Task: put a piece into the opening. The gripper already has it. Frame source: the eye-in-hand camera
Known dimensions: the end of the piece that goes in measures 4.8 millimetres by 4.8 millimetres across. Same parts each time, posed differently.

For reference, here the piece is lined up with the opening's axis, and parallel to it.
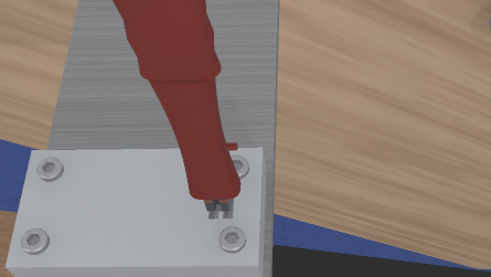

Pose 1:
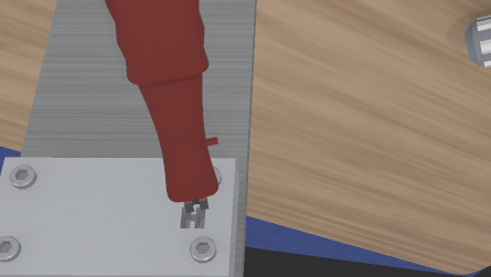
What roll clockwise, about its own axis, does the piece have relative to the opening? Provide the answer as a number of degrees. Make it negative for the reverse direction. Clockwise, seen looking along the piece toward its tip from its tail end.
-16

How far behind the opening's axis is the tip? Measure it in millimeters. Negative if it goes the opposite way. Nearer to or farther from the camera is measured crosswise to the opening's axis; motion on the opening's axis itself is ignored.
0.6

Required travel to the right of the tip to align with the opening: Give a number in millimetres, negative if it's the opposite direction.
-1.5
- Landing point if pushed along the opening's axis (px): (199, 213)
